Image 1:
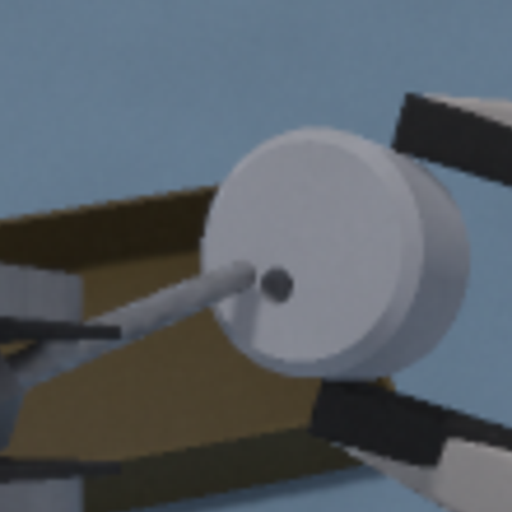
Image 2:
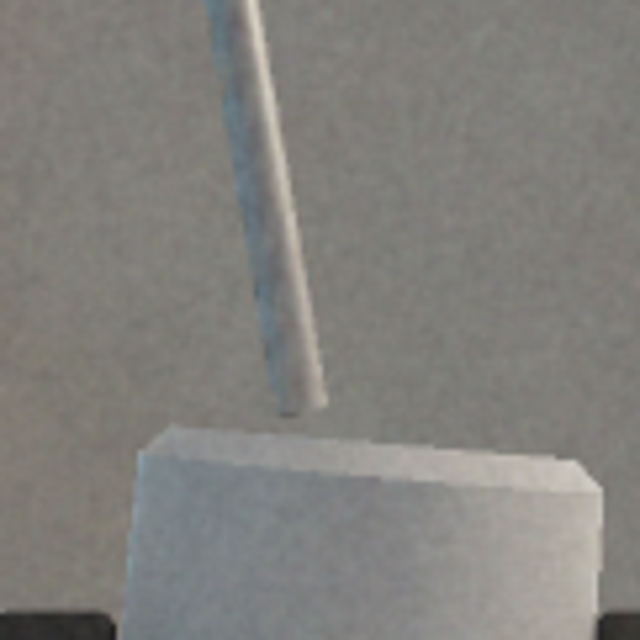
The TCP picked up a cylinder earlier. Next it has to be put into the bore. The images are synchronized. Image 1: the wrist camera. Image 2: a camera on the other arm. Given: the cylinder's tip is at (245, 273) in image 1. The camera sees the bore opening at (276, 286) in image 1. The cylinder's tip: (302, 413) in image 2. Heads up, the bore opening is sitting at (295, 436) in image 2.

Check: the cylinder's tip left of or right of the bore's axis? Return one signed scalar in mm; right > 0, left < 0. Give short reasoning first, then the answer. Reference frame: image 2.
Tip at (302, 413), bore at (295, 436)
Gap along the axis ≈ 1.8 mm
Pushed straight in, it lands at (300, 437)
Its miss has a component of 4.7 px right
Scale that way ≈ 13.44 px/mm
Offset = 4.7 / 13.44 = 0.3 mm
=> 0.3

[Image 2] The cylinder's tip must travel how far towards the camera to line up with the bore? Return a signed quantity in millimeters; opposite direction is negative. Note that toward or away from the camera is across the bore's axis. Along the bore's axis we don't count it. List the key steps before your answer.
Image 2: tip at (302, 413), bore at (295, 436)
Image 1: tip at (245, 273), bore at (276, 286)
Let g be the gap along the axis, d the offset away from image 2's camera, and s the offset to the right in image 2
s ≈ 0.4 mm
In image 2 it looks 1.8 mm out along the axis: 1.0 g = 1.8
In image 1 it looks 4.3 mm out along the axis: 0.49 g + 0.86 d - 0.16 s = 4.3
Solving: g = 1.8 mm, d = 4.0 mm
=> 4.0

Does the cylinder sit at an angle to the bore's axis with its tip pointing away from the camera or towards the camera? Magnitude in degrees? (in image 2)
Away, 6°

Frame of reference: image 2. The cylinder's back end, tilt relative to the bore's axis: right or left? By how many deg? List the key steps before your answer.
Tip at (302, 413)
30 mm back along its center line: (235, 24)
If it were straight, that would be at (335, 27)
The difference has a component of 99.1 px left
At about 12.96 px/mm, that's 99.1 / 12.96 = 7.6 mm
Its back end leans asin(7.6 / 30) = 15° that way, so its tip points right
=> Left, 15°
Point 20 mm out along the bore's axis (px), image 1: (195, 274)
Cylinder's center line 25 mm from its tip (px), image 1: (145, 316)
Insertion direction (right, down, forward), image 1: [0.65, 0.00, 0.76]
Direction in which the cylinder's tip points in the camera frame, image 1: [0.61, -0.28, 0.74]
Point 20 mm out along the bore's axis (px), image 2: (318, 167)
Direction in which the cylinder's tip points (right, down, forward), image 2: [0.17, 0.98, -0.03]
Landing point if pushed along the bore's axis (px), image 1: (251, 274)
